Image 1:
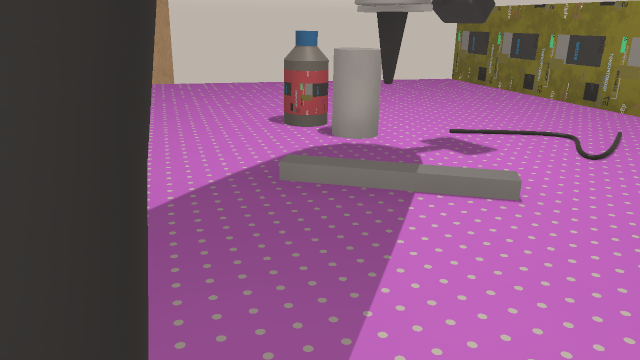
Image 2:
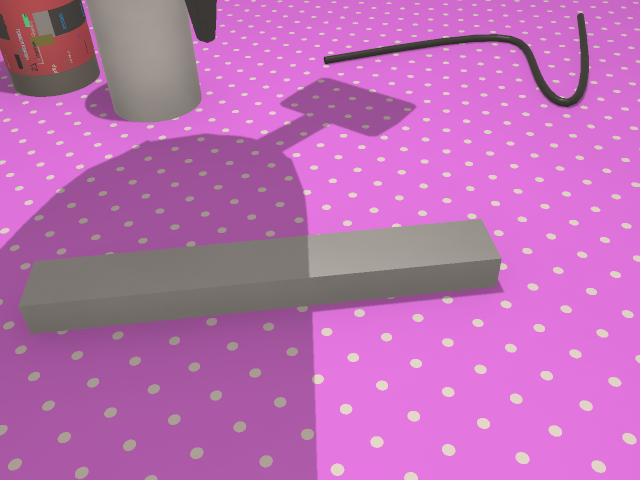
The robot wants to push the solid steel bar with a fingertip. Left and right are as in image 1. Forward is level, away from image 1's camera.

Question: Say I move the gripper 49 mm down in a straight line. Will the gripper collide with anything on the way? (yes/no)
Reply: no
